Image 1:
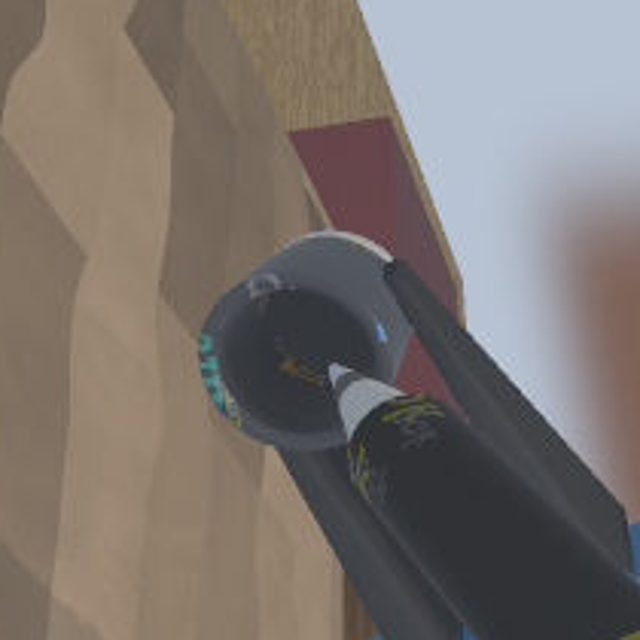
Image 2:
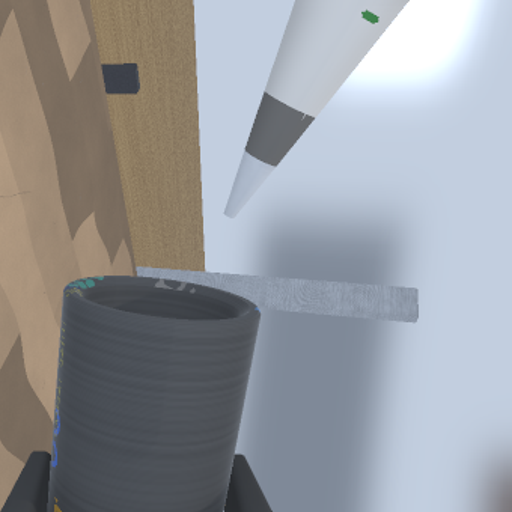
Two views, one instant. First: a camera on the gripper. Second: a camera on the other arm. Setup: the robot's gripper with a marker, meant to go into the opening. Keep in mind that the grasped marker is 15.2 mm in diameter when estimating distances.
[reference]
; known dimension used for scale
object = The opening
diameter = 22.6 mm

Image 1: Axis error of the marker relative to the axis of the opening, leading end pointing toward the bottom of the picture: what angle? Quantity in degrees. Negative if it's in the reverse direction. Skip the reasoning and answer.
-7

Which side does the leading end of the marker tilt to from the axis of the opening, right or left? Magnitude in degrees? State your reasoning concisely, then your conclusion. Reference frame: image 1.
Leading end at (333, 368)
50 mm back along its center line: (460, 507)
If it were straight, that would be at (268, 482)
The difference has a component of 181.3 px right
At about 9.63 px/mm, that's 181.3 / 9.63 = 18.8 mm
Its rear end leans asin(18.8 / 50) = 22° that way, so its leading end points left
Answer: left, 22°

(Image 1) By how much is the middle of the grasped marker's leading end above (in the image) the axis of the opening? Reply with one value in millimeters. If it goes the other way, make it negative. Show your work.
Leading end at (333, 368), opening at (297, 365)
Gap along the axis ≈ 12.0 mm
Pushed straight in, it lands at (344, 350)
Its miss has a component of 12.9 px toward the top of the picture
Scale that way ≈ 6.54 px/mm
Offset = 12.9 / 6.54 = 2.0 mm
Answer: +2.0

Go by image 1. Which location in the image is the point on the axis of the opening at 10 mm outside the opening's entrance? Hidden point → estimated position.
(285, 381)

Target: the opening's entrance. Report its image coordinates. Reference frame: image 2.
(162, 295)

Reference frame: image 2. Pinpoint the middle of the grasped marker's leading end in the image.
(228, 215)

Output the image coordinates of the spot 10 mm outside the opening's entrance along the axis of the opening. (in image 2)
(171, 223)

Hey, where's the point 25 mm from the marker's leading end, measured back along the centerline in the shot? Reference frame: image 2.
(339, 13)

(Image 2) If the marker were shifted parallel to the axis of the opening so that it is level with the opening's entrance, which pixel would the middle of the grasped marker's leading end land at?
(214, 303)
